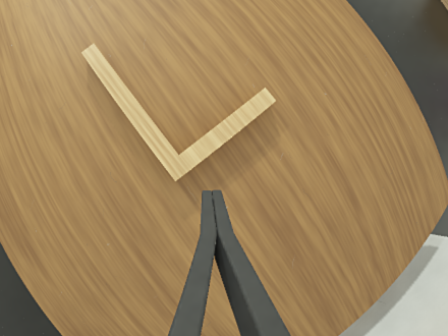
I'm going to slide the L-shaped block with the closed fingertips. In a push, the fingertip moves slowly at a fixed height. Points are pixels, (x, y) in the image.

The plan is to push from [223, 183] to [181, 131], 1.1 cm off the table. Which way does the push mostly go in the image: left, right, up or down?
up

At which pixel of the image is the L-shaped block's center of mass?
[168, 114]

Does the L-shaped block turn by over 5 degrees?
No.
